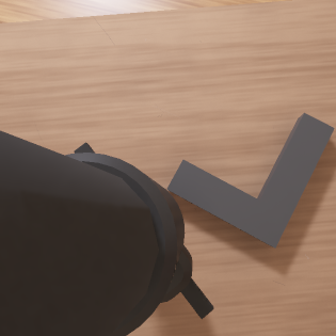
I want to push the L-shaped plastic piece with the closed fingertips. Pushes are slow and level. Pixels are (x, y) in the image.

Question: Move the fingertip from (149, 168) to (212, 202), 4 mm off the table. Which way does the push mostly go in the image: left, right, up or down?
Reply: right

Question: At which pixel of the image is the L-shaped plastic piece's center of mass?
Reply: (258, 185)

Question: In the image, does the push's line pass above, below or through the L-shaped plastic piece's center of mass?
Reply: Below it

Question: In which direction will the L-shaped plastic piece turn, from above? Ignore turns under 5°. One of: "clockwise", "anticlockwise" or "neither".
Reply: anticlockwise
